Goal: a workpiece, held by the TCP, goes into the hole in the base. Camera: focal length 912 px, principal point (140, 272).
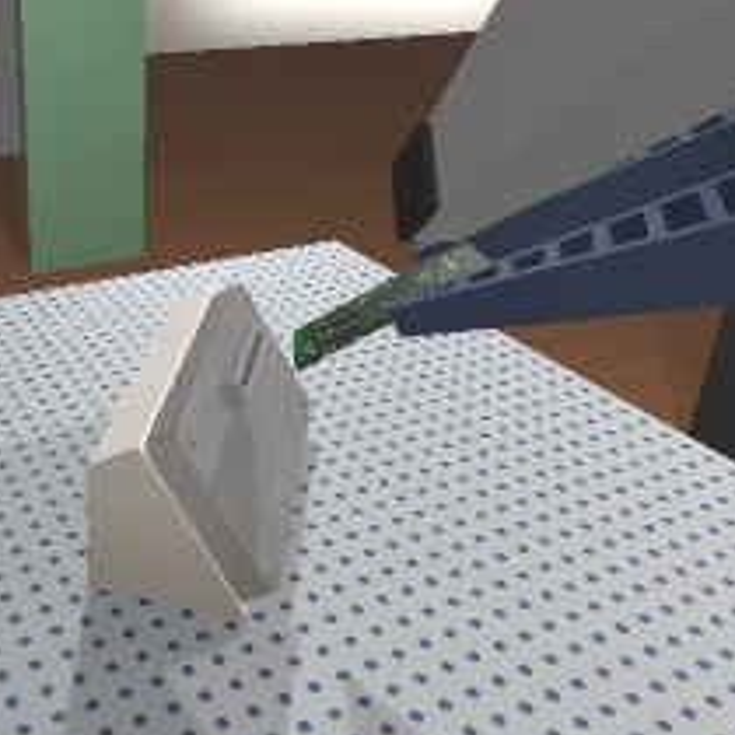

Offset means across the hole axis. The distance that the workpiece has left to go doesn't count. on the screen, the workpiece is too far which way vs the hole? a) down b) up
a
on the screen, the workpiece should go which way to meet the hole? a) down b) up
b
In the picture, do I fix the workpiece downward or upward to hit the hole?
Fix it upward in the picture.
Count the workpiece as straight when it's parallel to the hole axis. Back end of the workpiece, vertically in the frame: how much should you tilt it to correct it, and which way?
6°, down
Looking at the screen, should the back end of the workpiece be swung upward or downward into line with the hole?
downward
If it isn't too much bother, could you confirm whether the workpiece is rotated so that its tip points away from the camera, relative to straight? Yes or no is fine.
No
